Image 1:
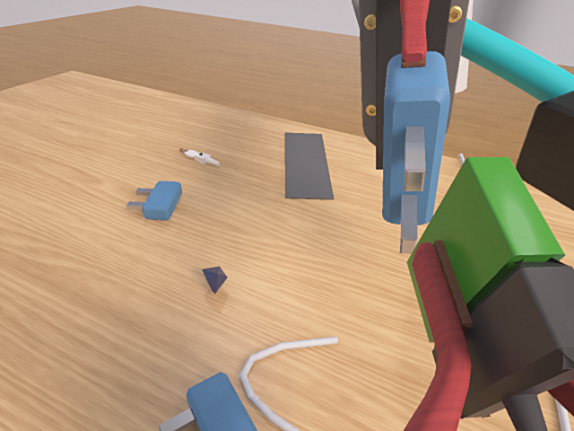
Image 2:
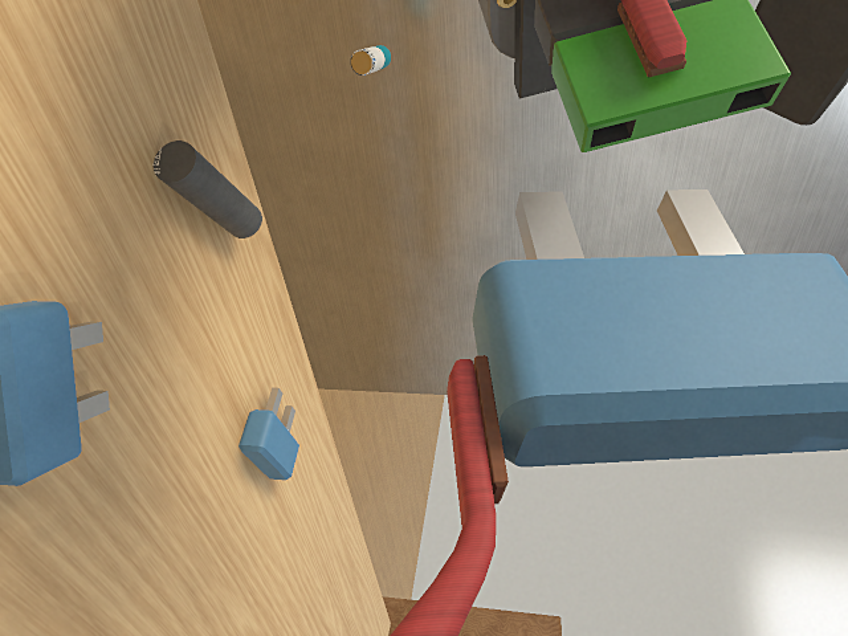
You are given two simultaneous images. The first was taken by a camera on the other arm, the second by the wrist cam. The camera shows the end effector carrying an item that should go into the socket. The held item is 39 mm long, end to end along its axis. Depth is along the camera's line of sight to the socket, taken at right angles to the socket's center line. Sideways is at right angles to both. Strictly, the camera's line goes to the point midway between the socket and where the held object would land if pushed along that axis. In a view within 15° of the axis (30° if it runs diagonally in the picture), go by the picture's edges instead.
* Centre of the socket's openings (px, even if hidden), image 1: (448, 217)
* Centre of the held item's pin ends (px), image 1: (411, 217)
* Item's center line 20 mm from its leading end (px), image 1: (411, 163)
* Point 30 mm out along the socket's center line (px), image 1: (408, 114)
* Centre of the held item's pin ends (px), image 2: (609, 199)
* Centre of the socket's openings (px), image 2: (682, 116)
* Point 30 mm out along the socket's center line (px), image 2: (761, 286)
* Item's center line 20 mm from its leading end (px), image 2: (651, 303)
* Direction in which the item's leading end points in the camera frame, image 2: [-0.07, -0.80, 0.60]
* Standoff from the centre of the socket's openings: 12 mm
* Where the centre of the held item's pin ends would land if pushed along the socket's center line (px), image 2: (586, 138)
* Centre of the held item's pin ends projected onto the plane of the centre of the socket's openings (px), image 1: (424, 260)
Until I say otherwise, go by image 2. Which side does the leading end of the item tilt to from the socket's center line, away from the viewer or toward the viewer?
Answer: Away
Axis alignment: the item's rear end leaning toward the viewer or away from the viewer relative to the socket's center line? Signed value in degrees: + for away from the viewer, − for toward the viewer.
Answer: -16
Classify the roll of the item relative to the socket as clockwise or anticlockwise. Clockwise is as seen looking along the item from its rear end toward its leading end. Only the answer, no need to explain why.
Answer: Clockwise
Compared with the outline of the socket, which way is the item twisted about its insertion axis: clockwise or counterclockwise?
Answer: It's twisted clockwise.
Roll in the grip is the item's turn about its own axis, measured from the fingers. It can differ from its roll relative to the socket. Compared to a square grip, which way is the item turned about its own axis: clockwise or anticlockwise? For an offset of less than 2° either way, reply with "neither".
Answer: neither
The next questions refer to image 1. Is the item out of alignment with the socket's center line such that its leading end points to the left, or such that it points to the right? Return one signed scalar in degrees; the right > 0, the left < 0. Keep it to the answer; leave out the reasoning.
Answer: -11
